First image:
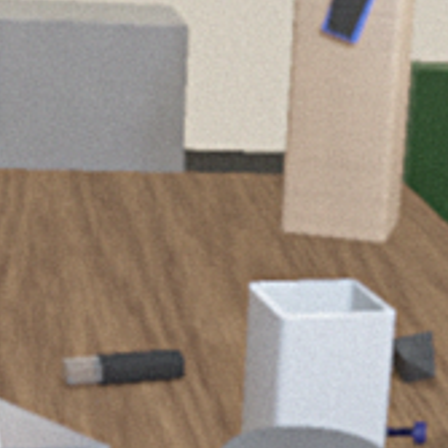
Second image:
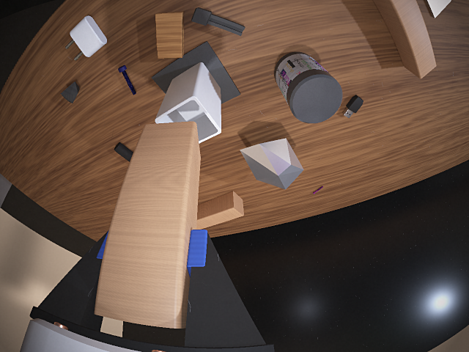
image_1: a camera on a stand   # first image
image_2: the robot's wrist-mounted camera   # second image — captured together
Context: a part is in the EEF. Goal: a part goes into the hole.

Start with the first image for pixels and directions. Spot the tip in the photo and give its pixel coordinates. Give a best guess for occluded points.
(340, 224)
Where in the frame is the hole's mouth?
(321, 297)
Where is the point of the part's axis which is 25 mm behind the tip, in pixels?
(345, 155)
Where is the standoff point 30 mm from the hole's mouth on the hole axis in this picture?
(326, 215)
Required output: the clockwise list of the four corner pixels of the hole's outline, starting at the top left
(255, 285), (352, 281), (388, 311), (287, 315)
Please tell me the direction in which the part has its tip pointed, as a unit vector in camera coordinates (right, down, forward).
[-0.07, 0.96, 0.25]
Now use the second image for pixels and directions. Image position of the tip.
(173, 143)
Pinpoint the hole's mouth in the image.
(188, 126)
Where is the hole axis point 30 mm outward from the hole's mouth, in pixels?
(183, 151)
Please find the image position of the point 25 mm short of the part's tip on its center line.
(167, 169)
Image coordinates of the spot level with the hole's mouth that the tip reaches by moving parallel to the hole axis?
(178, 122)
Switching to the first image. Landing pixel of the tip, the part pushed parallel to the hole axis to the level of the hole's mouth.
(335, 293)
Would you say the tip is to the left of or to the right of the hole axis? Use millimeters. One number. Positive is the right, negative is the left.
5.1
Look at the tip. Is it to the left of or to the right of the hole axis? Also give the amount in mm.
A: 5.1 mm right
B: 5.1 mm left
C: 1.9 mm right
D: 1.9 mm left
A
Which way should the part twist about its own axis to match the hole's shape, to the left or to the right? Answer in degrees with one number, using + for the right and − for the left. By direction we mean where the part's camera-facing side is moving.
30
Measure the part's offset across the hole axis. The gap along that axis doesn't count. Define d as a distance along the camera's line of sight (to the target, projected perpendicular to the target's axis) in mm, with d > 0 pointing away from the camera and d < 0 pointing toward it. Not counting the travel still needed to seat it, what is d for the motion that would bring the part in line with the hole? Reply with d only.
-6.7
